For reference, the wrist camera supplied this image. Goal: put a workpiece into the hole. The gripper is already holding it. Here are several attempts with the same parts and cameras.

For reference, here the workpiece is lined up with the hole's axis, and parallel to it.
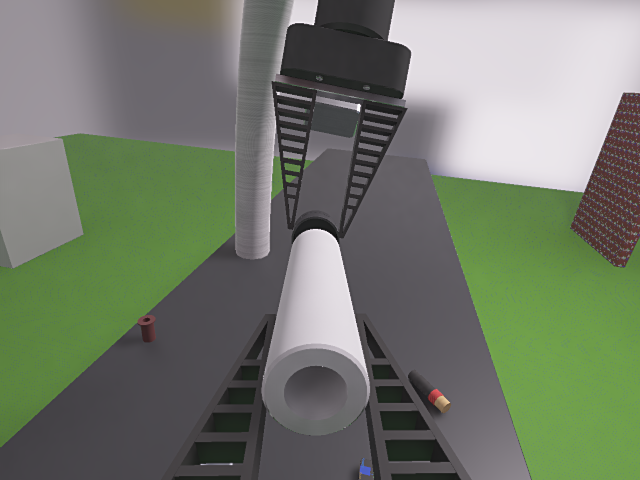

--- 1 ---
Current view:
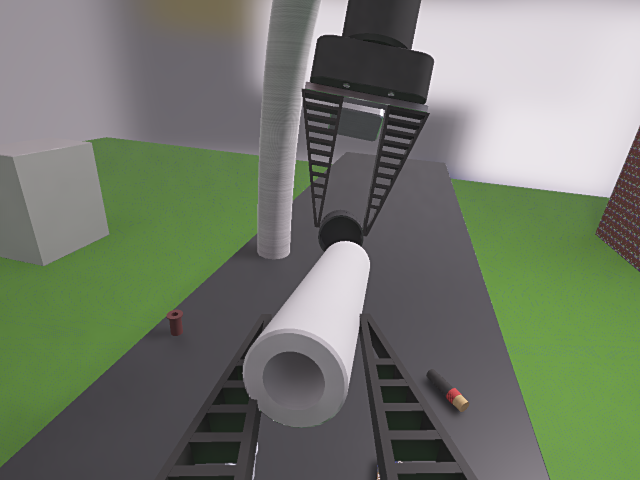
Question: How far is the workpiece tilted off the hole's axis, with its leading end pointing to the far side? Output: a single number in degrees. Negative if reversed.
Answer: +5

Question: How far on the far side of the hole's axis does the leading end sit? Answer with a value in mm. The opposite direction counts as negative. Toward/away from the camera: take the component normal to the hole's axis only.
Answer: +6
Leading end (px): (345, 265)

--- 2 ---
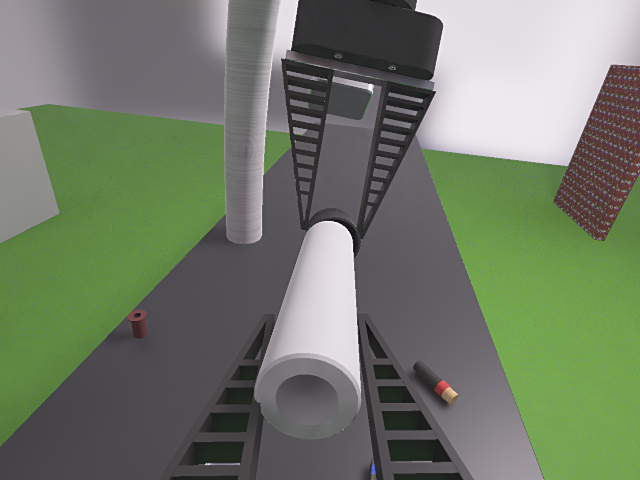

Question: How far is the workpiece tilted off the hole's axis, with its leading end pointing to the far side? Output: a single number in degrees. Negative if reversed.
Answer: +2

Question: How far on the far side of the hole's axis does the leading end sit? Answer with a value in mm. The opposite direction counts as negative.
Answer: -1
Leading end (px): (328, 244)

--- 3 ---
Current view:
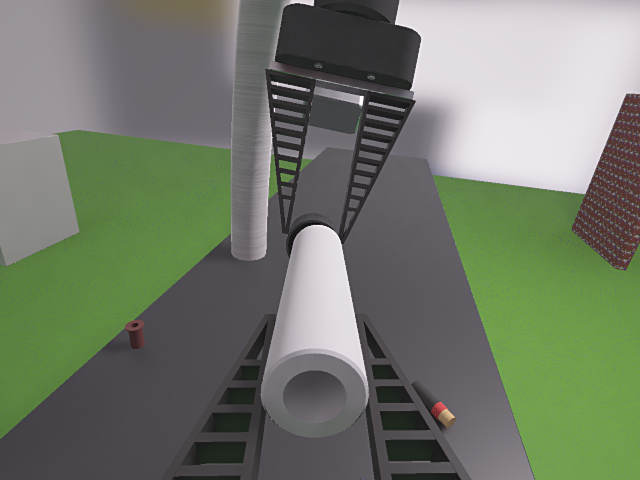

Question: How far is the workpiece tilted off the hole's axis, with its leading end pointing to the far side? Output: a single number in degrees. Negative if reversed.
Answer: -2

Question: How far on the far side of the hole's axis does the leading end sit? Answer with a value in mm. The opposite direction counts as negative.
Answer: 0
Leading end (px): (317, 248)

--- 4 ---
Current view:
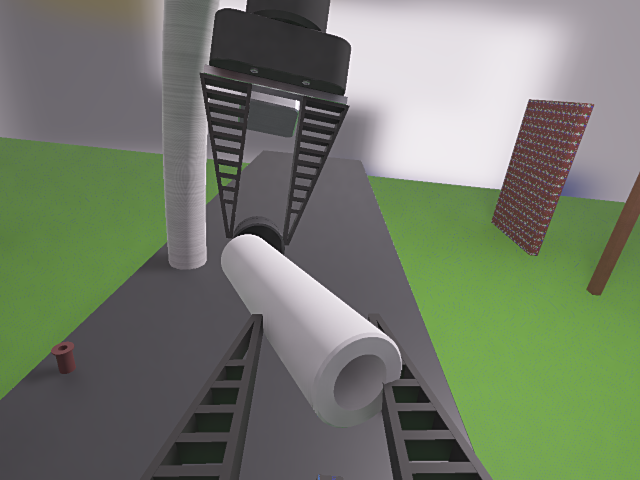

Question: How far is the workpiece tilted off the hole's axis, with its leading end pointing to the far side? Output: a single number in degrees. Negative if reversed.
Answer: +1

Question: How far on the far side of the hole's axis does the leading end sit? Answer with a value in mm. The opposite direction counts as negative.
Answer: +2
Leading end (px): (246, 259)
